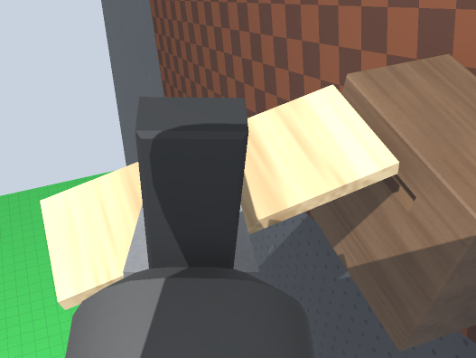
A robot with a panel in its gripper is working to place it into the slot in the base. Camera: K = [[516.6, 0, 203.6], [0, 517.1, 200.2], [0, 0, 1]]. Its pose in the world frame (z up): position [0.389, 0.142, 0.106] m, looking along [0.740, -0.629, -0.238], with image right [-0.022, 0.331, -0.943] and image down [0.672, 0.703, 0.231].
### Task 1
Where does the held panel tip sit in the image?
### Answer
[363, 125]
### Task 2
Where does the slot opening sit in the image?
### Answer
[376, 161]
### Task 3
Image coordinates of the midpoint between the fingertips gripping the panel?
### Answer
[191, 173]
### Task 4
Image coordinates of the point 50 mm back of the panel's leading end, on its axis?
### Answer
[161, 207]
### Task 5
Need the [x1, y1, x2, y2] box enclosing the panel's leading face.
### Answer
[333, 84, 400, 173]
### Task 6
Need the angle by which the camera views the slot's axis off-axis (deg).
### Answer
57°
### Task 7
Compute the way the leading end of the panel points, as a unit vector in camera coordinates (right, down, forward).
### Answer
[0.93, -0.37, 0.06]
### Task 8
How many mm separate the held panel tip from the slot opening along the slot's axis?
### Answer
7.1 mm
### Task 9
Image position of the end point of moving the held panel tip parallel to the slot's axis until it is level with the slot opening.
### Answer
[390, 119]
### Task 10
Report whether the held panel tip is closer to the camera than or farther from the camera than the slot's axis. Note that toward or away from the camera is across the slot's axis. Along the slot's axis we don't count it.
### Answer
closer
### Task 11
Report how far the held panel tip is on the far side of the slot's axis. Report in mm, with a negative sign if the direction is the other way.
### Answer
-9.3
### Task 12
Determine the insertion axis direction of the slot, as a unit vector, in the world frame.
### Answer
[0.00, 0.00, -1.00]
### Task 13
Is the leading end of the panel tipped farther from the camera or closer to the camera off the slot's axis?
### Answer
closer
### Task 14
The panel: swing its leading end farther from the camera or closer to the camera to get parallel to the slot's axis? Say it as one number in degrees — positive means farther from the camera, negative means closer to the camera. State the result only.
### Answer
10
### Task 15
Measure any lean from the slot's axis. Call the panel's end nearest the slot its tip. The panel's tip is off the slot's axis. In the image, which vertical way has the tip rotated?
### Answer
Up
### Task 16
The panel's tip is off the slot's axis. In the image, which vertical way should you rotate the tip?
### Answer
Down
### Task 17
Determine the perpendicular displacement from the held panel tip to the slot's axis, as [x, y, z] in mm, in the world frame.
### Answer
[13.0, 0.4, 0.0]
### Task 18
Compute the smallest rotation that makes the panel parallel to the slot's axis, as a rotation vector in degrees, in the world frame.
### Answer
[0, -13, 0]
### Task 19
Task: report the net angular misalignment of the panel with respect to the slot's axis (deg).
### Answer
13°
